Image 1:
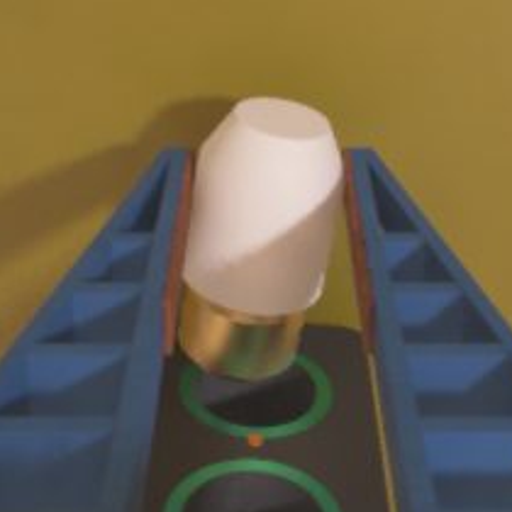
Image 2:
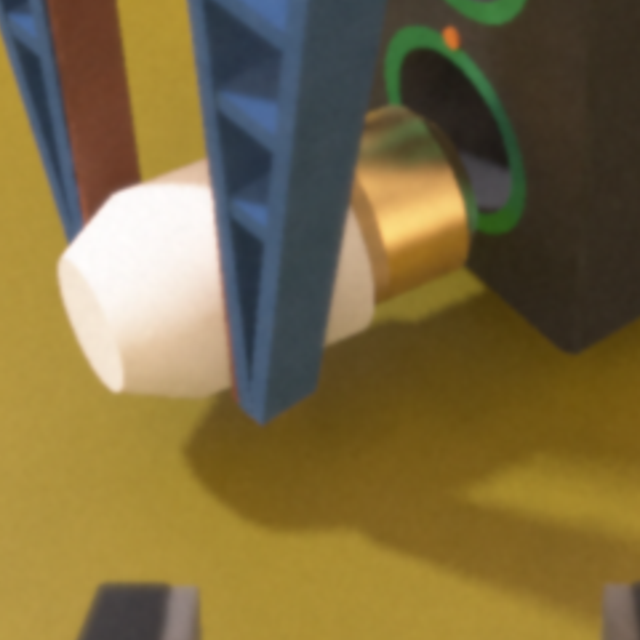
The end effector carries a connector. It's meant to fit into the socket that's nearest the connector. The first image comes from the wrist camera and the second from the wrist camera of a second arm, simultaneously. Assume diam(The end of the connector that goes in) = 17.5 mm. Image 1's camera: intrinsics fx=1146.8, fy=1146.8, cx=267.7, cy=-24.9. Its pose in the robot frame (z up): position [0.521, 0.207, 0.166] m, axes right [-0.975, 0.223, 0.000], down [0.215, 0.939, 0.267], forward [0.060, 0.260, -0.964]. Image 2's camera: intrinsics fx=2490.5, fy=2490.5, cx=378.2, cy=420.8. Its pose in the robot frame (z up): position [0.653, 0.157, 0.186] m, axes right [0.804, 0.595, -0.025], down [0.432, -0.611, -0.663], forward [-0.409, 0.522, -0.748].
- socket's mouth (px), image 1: (255, 388)
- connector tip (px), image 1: (233, 356)
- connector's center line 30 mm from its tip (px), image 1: (271, 173)
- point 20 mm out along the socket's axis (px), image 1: (264, 266)
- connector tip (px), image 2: (444, 179)
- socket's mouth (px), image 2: (454, 131)
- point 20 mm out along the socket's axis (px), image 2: (290, 218)
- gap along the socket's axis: 3.9 mm
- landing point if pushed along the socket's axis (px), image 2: (475, 162)
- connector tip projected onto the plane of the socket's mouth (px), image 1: (232, 379)

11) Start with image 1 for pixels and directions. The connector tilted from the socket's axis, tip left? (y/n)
yes

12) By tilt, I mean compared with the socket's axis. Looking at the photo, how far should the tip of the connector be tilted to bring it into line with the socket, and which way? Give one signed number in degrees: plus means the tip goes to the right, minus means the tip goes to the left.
7°

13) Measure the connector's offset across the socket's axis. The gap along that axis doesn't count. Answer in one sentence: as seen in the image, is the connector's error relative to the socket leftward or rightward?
Its error is leftward.

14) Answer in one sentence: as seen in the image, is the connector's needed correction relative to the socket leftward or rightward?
Its needed correction is rightward.

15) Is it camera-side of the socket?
No.

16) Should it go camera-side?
Yes.

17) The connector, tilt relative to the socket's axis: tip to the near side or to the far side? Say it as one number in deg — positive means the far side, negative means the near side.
0

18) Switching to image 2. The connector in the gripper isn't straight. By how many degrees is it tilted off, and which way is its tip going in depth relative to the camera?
4°, tip toward the camera

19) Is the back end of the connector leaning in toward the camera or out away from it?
away
